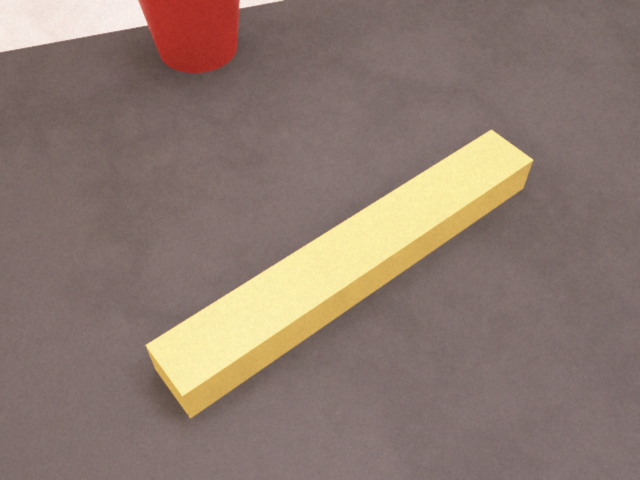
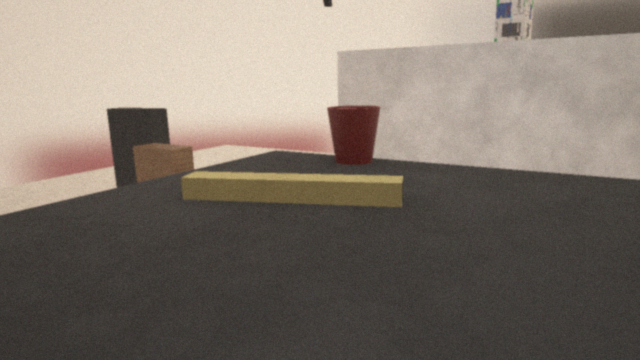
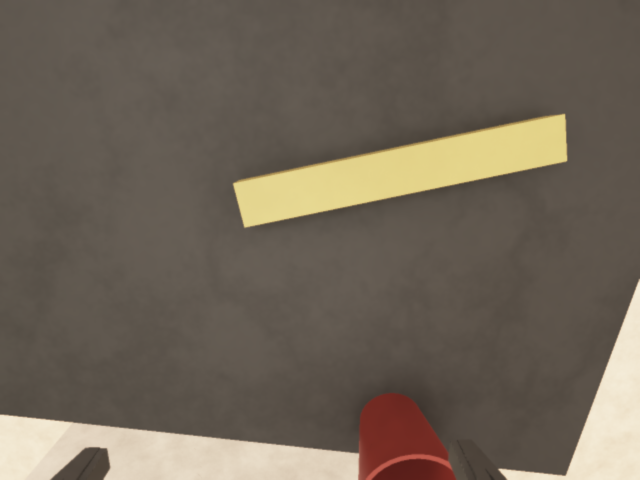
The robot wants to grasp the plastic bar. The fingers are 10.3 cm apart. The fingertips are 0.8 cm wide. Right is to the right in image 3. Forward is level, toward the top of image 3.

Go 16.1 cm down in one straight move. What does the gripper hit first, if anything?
Nothing
